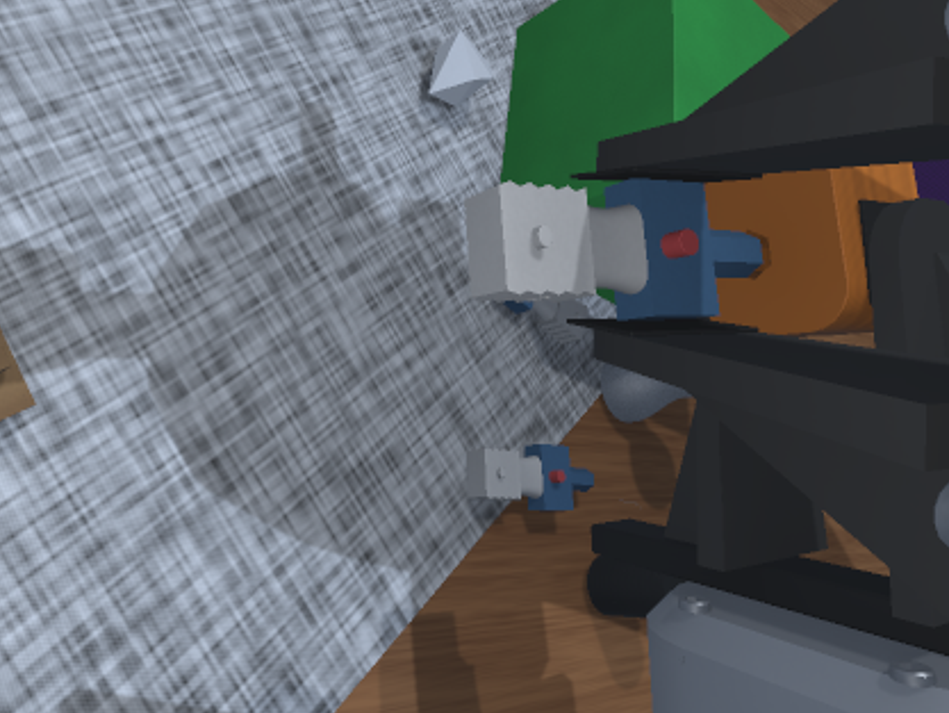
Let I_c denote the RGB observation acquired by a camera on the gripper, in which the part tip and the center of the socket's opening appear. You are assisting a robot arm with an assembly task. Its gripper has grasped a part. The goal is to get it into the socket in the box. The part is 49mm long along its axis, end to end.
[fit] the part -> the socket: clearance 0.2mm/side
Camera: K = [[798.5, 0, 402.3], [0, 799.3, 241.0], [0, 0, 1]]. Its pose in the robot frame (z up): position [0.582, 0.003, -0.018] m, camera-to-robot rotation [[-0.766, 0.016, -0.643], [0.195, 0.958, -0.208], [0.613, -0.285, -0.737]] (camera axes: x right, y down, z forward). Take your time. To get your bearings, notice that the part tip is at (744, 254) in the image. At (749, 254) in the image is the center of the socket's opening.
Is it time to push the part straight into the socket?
Yes. It's lined up and straight, so push it straight in.
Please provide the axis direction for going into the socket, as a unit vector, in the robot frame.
[-0.98, 0.11, 0.17]
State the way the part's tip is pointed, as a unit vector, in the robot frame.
[-0.98, 0.11, 0.17]
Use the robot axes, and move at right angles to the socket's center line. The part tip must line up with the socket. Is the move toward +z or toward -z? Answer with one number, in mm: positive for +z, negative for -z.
0
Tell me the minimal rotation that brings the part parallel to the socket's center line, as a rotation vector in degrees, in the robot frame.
[0, 0, 0]
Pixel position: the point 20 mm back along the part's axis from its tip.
(652, 250)
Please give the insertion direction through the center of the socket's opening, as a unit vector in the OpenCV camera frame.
[0.87, 0.04, 0.48]
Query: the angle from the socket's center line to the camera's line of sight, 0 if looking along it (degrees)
38
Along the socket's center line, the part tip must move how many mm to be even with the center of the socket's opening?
1 mm
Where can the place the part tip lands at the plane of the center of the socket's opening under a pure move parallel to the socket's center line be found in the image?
(749, 254)
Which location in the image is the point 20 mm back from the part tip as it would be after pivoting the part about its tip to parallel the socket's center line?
(652, 250)
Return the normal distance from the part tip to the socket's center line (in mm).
0
